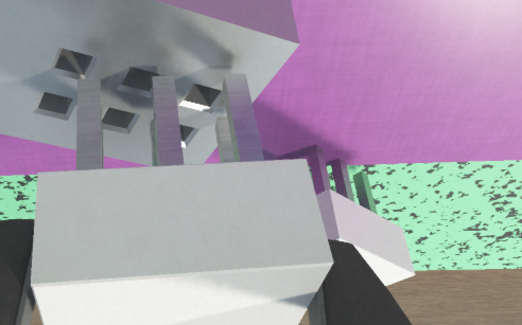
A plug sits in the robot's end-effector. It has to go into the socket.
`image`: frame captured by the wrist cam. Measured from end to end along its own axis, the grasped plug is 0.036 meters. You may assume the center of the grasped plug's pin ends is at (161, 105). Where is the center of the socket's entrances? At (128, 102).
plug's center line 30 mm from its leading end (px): (176, 272)
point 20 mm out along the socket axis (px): (123, 200)
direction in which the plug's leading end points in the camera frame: [-0.10, -0.75, 0.65]
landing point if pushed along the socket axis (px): (161, 89)
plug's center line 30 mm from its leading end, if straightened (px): (160, 271)

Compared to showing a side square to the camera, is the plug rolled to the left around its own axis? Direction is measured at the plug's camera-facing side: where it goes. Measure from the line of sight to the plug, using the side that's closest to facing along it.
no

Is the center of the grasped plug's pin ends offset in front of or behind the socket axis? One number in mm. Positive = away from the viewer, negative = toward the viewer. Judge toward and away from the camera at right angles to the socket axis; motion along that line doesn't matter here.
-3.8

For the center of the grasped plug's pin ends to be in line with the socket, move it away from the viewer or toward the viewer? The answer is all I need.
away

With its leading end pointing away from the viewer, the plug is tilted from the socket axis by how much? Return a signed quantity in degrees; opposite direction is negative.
-1

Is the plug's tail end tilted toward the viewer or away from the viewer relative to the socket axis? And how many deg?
away, 1°

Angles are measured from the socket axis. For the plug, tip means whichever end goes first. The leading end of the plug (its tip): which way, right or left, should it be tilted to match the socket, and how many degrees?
Right, 4°

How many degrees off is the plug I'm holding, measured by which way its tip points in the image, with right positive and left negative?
-4°

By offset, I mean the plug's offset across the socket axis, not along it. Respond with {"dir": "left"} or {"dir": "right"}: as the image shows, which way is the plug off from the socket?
{"dir": "right"}

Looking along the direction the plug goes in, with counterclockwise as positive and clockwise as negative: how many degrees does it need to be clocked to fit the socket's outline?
-20°
